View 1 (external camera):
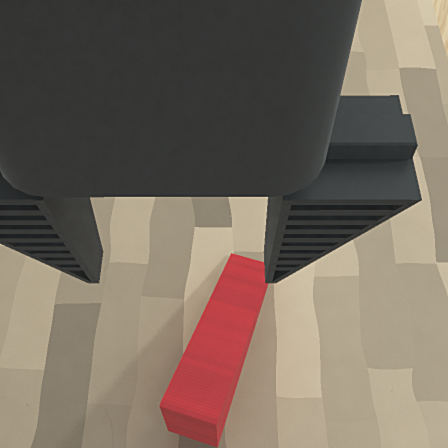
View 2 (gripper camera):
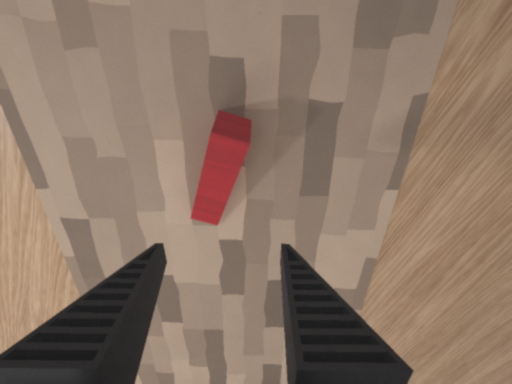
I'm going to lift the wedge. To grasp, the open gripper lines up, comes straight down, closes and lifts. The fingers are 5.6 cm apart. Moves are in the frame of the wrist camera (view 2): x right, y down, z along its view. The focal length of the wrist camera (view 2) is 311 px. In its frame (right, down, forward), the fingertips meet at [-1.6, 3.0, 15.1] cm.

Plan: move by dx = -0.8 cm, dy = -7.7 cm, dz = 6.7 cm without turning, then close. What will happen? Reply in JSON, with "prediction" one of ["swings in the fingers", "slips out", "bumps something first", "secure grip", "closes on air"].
{"prediction": "secure grip"}

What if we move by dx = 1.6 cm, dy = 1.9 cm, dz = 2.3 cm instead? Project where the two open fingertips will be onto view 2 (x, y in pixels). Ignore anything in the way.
[206, 278] and [306, 279]

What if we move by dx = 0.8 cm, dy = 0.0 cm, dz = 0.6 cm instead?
[183, 250] and [294, 251]
